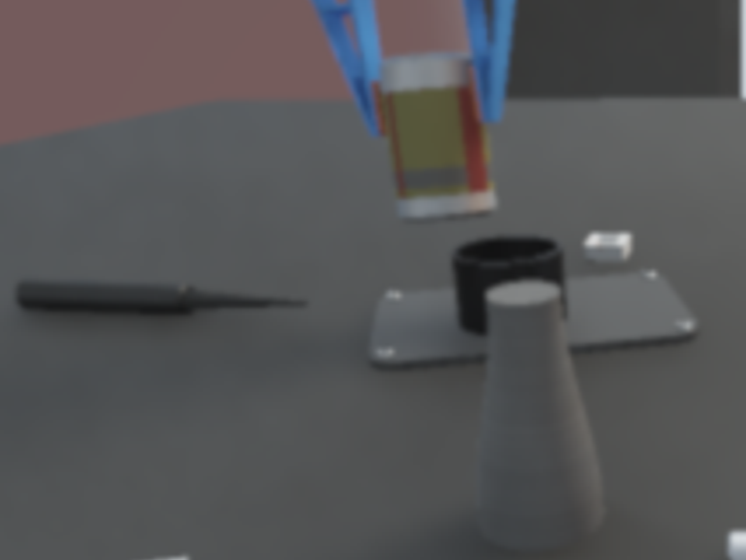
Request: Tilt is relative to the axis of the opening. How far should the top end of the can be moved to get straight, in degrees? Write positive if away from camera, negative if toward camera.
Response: -9°

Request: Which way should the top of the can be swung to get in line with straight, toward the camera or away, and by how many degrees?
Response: Toward the camera, 9°

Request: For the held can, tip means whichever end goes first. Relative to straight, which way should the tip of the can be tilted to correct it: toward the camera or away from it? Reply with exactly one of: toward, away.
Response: away

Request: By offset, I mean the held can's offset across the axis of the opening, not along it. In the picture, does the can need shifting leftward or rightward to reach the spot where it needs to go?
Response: It needs shifting rightward.
